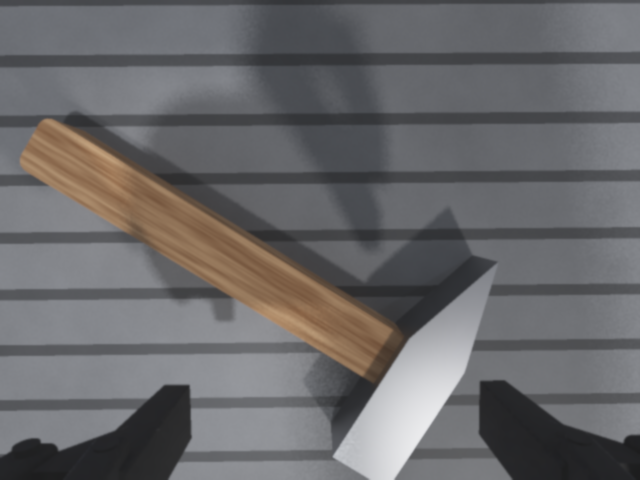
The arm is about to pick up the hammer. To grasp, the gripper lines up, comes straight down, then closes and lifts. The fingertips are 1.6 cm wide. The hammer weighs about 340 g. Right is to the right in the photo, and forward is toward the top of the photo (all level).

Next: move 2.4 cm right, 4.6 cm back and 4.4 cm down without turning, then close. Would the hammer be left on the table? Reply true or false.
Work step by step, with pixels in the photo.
Open fingertips: (289, 469) and (491, 466)
Their height above the table: 1.2 cm
Way in: clear.
The fingers overlap it by 1.2 cm from their tips.
They meet a corner or a slope.
That's too steep for friction to hold.
Answer: true
